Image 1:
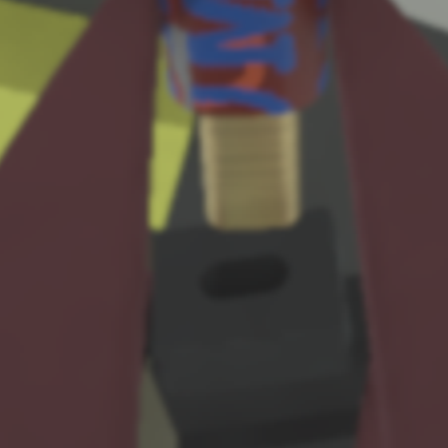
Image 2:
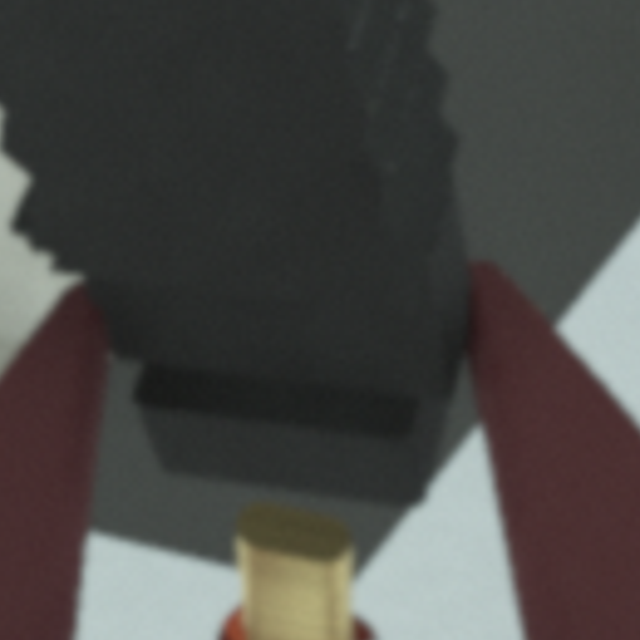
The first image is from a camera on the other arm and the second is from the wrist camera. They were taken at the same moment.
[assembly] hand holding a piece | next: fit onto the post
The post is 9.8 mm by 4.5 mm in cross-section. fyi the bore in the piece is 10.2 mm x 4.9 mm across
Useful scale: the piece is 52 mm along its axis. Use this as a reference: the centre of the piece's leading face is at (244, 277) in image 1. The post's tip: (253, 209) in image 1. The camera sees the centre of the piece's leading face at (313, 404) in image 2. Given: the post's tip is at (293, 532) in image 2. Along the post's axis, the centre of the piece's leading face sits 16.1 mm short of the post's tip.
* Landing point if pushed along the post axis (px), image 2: (317, 510)
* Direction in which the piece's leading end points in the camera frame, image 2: [0.17, 0.72, 0.68]
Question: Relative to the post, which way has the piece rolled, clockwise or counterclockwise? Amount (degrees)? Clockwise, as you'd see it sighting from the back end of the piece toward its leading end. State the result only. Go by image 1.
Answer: 1° clockwise
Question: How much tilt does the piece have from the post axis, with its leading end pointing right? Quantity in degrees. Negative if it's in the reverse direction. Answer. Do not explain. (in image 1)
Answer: -9
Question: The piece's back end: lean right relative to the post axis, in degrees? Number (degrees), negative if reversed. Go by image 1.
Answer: +9
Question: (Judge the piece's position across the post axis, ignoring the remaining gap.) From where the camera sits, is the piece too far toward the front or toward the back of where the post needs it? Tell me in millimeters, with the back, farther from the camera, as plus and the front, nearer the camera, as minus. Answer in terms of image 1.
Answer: +2.5 mm
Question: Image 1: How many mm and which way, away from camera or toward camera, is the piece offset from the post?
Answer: 2.5 mm away from the camera.
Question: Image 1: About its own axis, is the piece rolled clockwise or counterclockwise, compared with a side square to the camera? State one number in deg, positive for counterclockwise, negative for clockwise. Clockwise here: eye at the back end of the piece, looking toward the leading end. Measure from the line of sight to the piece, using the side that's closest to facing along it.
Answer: +14
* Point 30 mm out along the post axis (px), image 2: (282, 321)
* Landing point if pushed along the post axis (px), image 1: (239, 190)
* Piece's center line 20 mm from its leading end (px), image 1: (274, 369)
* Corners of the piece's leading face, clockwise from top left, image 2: (214, 307), (468, 336), (425, 513), (155, 473)
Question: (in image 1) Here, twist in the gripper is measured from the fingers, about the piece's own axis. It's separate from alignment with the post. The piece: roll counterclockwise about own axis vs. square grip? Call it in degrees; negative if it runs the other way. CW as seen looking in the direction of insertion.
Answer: -17
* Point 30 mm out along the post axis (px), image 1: (260, 362)
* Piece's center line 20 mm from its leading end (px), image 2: (266, 241)
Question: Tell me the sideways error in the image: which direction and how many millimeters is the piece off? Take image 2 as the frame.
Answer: Right, 2.1 mm
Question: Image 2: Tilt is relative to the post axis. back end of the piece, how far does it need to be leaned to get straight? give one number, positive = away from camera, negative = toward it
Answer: -2°
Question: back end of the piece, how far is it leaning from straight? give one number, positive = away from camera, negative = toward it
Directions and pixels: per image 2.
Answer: +2°
